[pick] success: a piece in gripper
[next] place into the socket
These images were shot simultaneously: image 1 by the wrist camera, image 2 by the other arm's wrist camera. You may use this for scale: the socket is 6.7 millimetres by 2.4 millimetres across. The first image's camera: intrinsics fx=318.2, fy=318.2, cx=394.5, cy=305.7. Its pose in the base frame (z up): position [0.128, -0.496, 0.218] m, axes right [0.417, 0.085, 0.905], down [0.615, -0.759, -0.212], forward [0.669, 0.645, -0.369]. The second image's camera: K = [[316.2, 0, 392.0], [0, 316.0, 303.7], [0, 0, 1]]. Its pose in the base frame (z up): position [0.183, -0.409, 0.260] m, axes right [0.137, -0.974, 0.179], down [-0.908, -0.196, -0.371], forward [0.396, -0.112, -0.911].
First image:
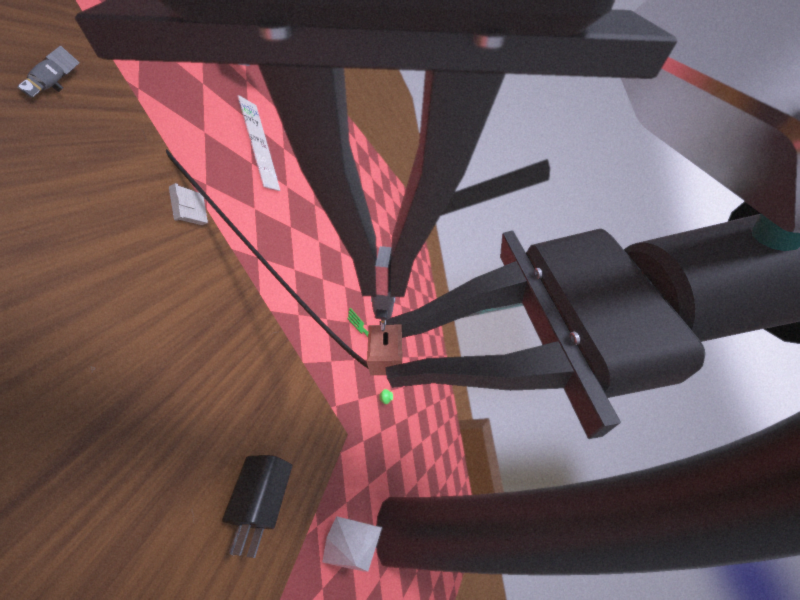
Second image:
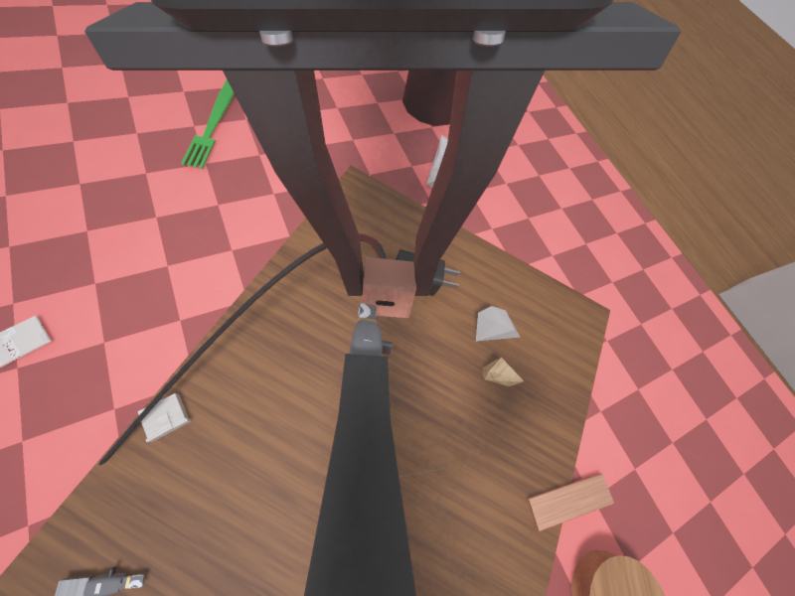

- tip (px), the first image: [383, 325]
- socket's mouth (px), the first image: [385, 338]
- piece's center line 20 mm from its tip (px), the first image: [383, 298]
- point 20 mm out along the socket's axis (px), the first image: [382, 312]
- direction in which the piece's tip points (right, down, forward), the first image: [-0.03, 0.59, 0.81]
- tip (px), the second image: [367, 306]
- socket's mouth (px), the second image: [385, 303]
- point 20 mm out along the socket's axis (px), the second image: [385, 350]
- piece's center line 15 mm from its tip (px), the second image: [366, 338]
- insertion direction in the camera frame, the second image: [-0.02, -0.71, 0.71]
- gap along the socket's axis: 1.0 mm
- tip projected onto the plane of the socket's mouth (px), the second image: [367, 304]
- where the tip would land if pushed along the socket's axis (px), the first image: [383, 327]
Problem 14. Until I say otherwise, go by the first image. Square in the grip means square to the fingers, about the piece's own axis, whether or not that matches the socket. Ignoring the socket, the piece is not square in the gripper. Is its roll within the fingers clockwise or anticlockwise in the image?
Clockwise
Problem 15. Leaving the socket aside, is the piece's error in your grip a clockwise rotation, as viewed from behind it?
Yes
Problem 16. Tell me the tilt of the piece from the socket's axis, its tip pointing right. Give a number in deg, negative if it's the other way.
-4
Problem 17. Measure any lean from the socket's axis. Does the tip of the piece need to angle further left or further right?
Further right
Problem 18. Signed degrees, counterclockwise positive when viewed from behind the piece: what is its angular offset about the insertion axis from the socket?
-7
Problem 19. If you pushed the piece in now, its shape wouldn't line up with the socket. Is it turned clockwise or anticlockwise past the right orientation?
It's turned clockwise past it.
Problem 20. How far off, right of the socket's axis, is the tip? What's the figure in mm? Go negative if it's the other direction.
-0.2
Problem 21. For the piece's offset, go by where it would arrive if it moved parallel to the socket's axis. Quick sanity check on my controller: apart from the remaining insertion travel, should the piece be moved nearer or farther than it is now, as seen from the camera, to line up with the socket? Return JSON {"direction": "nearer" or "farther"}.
{"direction": "nearer"}
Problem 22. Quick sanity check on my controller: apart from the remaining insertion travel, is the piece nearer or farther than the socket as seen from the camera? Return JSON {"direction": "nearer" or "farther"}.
{"direction": "farther"}
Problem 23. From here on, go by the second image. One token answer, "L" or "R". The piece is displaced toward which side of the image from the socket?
L
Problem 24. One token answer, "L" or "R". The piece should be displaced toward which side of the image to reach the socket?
R
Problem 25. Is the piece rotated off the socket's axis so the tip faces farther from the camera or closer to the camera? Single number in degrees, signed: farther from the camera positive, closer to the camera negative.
4
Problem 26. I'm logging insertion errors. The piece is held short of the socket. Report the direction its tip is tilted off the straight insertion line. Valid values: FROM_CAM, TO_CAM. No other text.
FROM_CAM
